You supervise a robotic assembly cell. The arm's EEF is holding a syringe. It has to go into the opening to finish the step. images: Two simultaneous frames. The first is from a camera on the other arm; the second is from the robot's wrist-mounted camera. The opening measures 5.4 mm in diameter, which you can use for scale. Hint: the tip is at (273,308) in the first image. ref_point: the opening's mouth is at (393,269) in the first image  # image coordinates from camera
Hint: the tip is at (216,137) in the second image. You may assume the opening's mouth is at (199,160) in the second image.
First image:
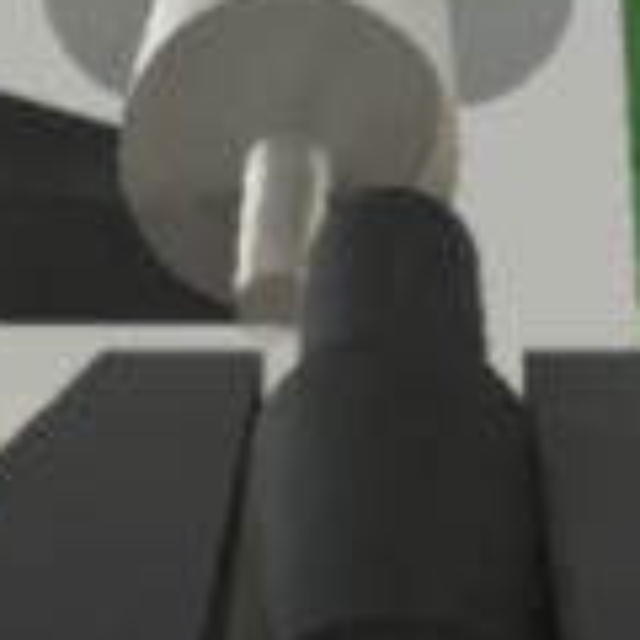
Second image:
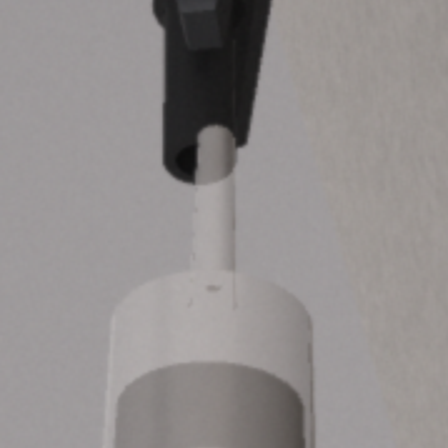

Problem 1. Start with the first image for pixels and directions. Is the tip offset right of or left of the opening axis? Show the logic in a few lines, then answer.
Tip at (273,308), opening at (393,269)
Gap along the axis ≈ 2.3 mm
Pushed straight in, it lands at (271,323)
Its miss has a component of 117.6 px left
Scale that way ≈ 21.05 px/mm
Offset = 117.6 / 21.05 = 5.6 mm
Answer: Left
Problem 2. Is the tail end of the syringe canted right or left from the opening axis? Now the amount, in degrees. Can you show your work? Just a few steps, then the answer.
Tip at (273,308)
50 mm back along its center line: (301,42)
If it were straight, that would be at (305,61)
The difference has a component of 5.4 px left
At about 15.27 px/mm, that's 5.4 / 15.27 = 0.4 mm
Its tail end leans asin(0.4 / 50) = 0° that way
Answer: 0 deg
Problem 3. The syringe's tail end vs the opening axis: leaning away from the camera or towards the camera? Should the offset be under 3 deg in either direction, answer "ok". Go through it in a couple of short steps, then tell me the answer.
Tip at (273,308)
50 mm back along its center line: (301,42)
If it were straight, that would be at (305,61)
The difference has a component of 19.1 px towards the camera
At about 14.87 px/mm, that's 19.1 / 14.87 = 1.3 mm
Its tail end leans asin(1.3 / 50) = 1° that way, so its tip points away from the camera
Answer: ok
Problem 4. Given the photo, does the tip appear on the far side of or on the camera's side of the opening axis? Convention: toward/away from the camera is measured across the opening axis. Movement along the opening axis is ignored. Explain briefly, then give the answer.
The first image: tip at (273,308), opening at (393,269)
The second image: tip at (216,137), opening at (199,160)
Let g be the gap along the axis, d the offset away from the first image's camera, and s the offset to the right in the first image
s ≈ -5.6 mm
In the first image it looks -1.9 mm out along the axis: 0.31 g - 0.95 d - 0.07 s = -1.9
In the second image it looks -2.4 mm out along the axis: 0.75 g - 0.15 d + 0.65 s = -2.4
Solving: g = 2.3 mm, d = 3.2 mm
Answer: Far side
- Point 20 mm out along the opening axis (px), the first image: (393,155)
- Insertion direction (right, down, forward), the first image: [0.00, 0.31, -0.95]
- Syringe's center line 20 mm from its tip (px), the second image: (213,289)
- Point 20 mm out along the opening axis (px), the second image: (200,307)
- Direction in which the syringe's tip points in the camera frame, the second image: [0.00, -0.86, 0.50]
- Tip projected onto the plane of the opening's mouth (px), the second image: (215,121)
